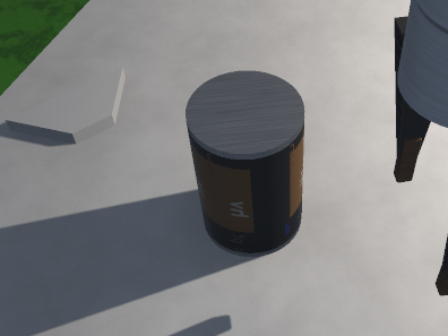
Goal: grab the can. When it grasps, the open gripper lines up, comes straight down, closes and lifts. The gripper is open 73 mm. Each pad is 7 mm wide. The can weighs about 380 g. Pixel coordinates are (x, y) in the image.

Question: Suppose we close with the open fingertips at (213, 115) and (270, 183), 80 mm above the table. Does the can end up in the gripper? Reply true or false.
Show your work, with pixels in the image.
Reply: Way in: a finger hits the can at (214, 78).
Answer: false
